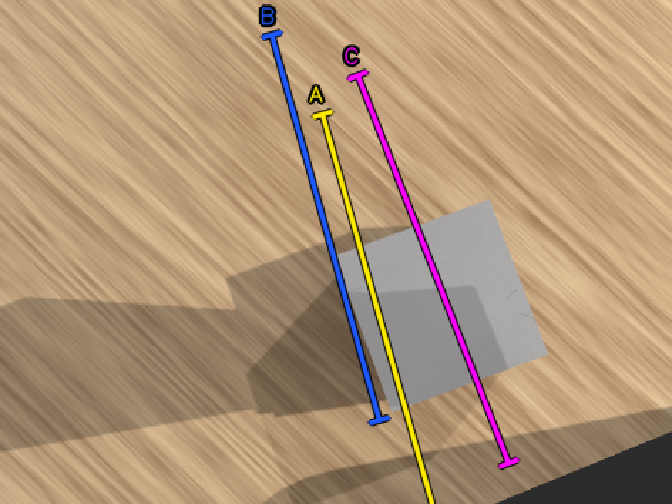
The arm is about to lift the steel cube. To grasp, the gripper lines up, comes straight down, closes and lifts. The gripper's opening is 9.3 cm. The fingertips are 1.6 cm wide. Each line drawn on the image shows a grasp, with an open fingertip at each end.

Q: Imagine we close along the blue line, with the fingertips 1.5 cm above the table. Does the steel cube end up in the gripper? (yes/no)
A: no
